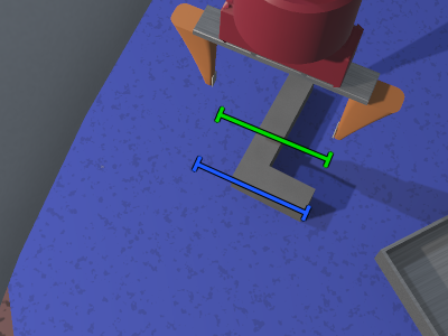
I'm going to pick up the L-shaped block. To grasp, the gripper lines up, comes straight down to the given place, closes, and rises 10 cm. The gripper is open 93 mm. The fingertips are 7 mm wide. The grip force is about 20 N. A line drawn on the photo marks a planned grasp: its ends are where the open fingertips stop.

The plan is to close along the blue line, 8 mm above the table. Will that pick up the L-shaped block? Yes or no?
No
